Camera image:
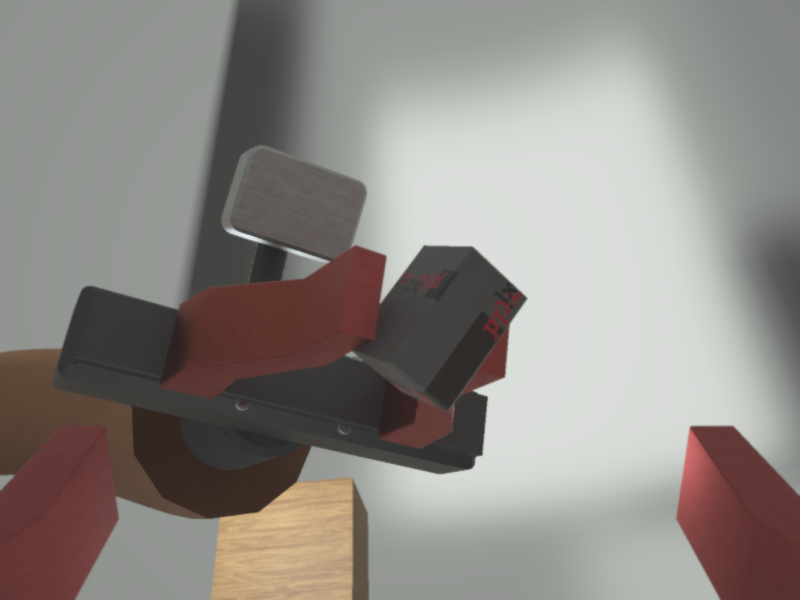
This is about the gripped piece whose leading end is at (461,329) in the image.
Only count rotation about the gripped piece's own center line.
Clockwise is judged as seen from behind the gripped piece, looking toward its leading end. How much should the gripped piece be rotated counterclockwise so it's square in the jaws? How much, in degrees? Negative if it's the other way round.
-21.8
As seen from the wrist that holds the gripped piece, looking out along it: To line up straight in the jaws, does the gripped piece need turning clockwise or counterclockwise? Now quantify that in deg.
Clockwise, 21.8°
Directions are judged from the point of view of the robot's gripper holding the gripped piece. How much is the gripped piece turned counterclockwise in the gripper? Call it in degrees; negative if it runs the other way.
21.8
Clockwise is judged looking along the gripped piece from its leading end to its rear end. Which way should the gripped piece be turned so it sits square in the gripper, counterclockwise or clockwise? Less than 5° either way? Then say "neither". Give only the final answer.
Counterclockwise
